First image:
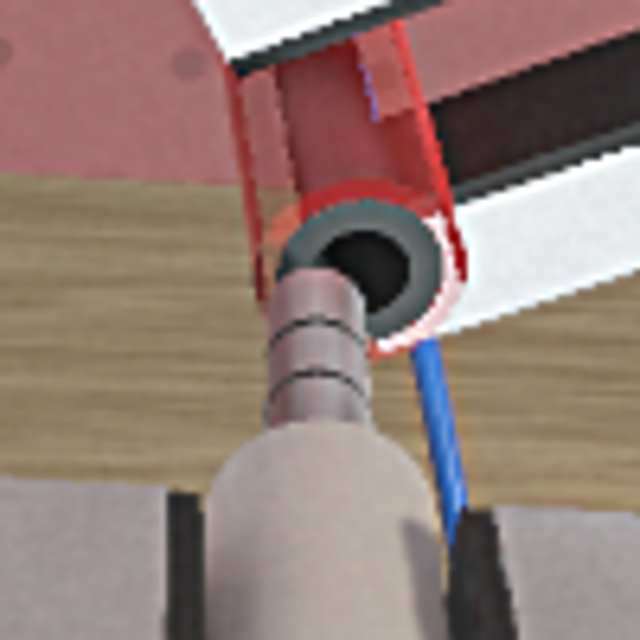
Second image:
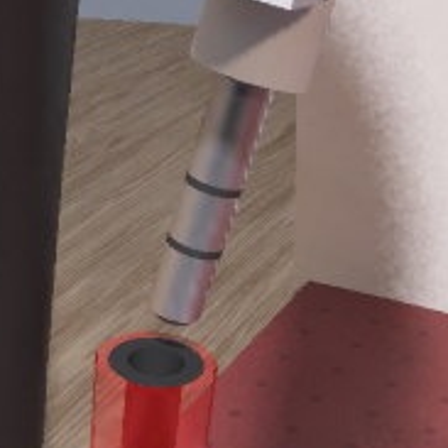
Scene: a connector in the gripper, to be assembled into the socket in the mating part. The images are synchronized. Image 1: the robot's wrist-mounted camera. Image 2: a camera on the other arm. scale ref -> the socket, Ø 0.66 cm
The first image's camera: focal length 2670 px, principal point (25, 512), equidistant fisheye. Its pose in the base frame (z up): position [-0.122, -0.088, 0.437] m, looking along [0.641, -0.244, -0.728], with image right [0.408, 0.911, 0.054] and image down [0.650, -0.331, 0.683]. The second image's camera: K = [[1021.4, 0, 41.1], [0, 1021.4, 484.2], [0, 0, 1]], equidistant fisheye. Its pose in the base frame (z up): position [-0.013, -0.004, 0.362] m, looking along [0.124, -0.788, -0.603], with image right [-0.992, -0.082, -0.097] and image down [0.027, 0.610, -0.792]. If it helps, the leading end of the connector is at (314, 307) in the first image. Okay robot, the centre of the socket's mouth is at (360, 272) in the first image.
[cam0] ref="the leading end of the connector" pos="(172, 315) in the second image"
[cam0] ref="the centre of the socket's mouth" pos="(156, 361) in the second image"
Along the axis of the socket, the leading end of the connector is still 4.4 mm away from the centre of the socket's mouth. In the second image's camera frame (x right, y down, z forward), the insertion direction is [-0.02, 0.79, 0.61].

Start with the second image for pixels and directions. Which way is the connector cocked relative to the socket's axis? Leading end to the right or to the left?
Left
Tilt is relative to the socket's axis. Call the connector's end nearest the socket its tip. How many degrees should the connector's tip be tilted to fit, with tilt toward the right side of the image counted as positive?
11°
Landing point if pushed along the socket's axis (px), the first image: (308, 271)
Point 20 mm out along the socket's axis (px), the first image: (397, 451)
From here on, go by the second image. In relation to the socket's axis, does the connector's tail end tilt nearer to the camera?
No
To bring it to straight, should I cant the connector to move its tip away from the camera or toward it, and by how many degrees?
Tip away from the camera, 2°
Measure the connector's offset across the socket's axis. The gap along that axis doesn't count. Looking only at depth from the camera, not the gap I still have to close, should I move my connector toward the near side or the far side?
Toward the near side.
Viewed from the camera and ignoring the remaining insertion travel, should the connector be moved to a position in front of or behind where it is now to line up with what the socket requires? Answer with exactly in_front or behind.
in_front
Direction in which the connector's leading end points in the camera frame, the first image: [0.09, -0.46, 0.88]
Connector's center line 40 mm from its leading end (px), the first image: (322, 617)
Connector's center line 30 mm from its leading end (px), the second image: (248, 70)
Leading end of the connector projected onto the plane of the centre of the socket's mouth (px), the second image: (168, 349)
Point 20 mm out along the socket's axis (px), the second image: (170, 199)
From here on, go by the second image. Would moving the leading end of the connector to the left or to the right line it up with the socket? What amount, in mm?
Left, 1 mm
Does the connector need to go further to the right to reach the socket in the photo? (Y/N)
N
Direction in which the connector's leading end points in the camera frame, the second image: [-0.21, 0.77, 0.60]
